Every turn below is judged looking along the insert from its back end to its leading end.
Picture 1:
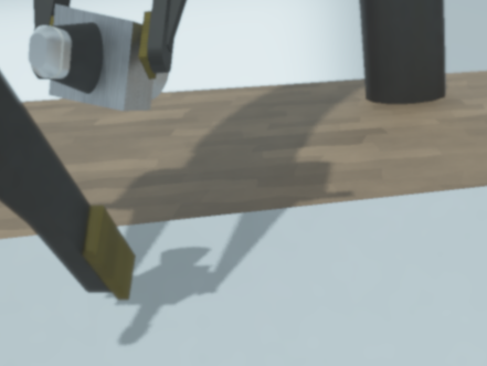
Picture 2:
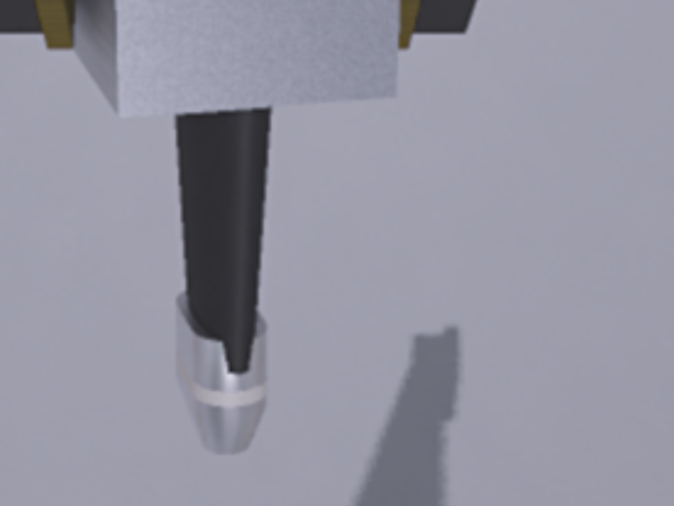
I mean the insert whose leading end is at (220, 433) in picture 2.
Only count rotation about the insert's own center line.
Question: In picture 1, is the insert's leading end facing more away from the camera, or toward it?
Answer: Toward
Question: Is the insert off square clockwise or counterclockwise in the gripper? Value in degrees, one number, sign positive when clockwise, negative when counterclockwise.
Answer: -14
